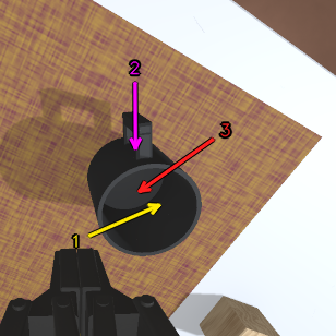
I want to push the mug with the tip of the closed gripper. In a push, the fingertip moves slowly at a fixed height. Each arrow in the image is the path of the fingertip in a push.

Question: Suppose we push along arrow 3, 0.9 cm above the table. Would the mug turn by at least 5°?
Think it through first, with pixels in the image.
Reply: The push goes from (212, 139) to (140, 191).
In the image, it goes mostly left.
The center of mass is at (134, 183). Projected to the push's height, it's at (128, 173).
The push's line passes below the center of mass.
Pushing left, below the center of mass, turns it clockwise.
Answer: Yes.
